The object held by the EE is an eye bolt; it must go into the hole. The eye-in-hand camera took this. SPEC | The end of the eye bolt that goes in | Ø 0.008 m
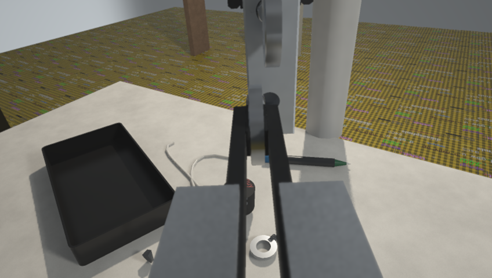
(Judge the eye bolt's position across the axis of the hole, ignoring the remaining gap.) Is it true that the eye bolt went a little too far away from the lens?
No
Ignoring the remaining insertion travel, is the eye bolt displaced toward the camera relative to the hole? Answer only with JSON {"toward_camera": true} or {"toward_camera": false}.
{"toward_camera": true}
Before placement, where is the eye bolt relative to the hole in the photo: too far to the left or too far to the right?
It's too far to the left.
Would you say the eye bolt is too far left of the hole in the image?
Yes
